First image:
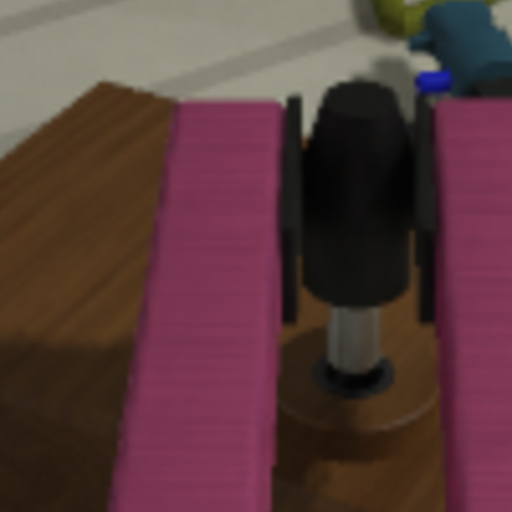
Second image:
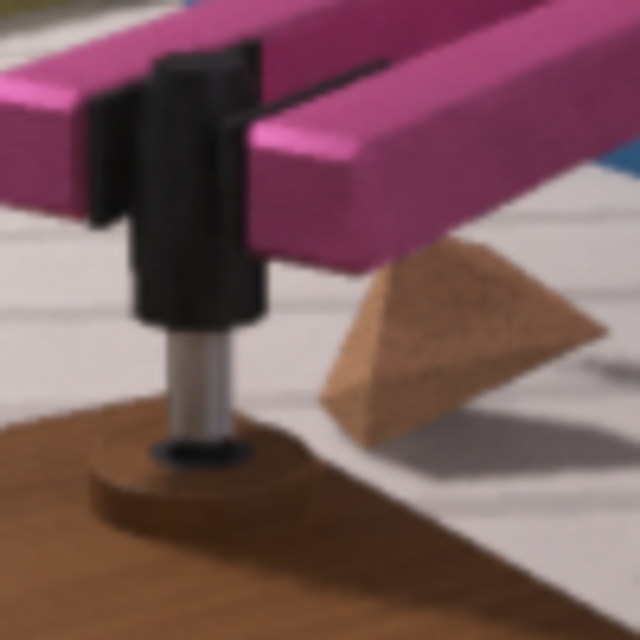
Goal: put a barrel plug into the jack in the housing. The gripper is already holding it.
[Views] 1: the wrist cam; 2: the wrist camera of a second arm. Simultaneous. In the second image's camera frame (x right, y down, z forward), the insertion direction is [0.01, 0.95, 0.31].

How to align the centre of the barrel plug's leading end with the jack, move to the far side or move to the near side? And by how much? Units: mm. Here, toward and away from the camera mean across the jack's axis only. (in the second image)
0.0 mm
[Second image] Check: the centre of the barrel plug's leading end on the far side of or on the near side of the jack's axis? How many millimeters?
0.0 mm
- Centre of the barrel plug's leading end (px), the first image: [354, 363]
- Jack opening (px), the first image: [354, 373]
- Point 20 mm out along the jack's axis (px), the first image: [357, 213]
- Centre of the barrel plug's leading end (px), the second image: [201, 438]
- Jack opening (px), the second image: [201, 452]
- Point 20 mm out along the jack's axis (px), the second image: [199, 221]
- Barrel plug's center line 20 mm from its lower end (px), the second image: [199, 206]
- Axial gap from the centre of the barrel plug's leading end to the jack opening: 1.3 mm
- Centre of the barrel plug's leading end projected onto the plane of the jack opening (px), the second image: [201, 452]
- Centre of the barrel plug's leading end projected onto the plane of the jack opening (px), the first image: [354, 373]
